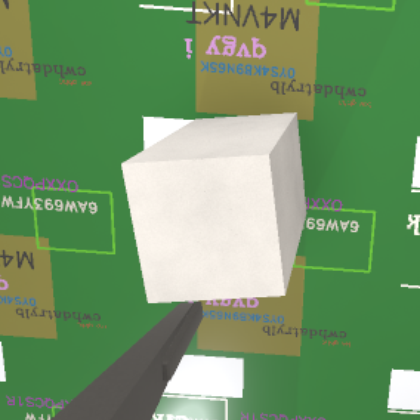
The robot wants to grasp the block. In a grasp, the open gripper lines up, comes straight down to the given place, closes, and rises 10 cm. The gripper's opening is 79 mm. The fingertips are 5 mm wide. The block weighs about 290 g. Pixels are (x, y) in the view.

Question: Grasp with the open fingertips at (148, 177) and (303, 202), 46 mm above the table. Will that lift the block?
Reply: Yes.
